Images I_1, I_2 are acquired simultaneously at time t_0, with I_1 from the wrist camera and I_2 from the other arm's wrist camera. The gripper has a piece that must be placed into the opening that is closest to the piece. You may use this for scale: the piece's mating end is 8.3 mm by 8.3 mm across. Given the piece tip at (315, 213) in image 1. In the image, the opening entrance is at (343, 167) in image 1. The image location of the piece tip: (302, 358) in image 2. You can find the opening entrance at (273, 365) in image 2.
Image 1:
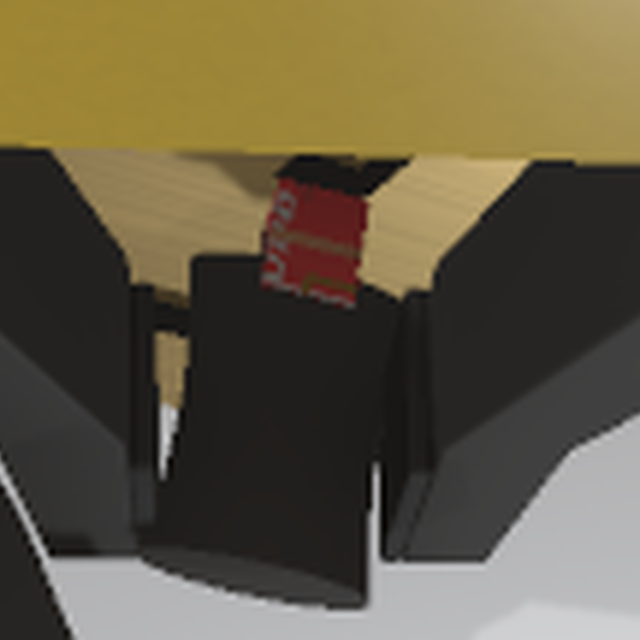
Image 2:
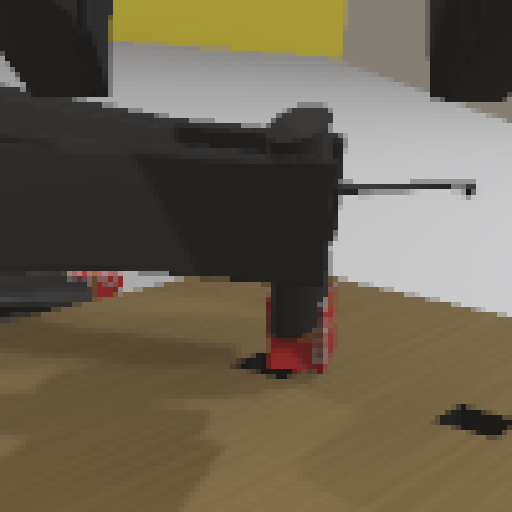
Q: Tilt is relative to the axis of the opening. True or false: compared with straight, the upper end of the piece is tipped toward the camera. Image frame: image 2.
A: True

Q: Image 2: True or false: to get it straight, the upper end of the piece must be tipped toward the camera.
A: False

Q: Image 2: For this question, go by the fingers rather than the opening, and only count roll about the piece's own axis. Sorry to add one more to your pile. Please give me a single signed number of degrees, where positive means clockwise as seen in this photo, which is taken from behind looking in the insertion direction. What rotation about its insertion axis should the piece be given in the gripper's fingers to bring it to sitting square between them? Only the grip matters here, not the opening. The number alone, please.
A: -9

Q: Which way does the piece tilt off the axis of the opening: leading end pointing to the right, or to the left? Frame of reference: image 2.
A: Right

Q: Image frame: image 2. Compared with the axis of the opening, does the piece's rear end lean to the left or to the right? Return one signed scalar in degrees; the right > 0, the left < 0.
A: -5

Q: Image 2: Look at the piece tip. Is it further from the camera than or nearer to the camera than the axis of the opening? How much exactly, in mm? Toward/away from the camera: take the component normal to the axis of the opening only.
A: Nearer, 2.5 mm

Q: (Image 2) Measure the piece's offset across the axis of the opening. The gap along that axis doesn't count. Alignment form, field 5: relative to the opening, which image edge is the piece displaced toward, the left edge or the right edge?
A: Right edge

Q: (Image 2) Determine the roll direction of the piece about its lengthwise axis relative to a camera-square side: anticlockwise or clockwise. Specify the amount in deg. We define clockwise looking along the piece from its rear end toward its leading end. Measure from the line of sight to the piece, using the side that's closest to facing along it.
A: Unclear from this view: probably between 31° clockwise and 12° anticlockwise. A closer look or another angle would help.

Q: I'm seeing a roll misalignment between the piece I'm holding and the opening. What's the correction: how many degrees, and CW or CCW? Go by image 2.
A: 19° CW

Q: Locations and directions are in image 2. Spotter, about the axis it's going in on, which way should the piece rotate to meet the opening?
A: Clockwise

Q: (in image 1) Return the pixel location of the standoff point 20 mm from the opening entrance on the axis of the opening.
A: (346, 379)

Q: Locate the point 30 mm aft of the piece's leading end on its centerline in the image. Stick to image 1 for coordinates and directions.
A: (265, 514)

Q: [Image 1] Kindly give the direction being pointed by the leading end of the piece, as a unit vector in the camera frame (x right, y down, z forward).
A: [0.14, -0.95, 0.27]

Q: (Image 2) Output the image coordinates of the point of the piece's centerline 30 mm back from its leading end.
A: (299, 164)

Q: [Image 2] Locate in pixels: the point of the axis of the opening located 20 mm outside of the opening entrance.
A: (284, 235)

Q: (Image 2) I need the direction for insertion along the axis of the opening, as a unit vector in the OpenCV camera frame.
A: [-0.09, 0.97, 0.21]

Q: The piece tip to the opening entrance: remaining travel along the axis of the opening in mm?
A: 2.2 mm

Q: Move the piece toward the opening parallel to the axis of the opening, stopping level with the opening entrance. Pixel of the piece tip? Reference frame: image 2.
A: (300, 372)

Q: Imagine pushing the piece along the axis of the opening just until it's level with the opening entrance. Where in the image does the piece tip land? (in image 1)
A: (315, 191)
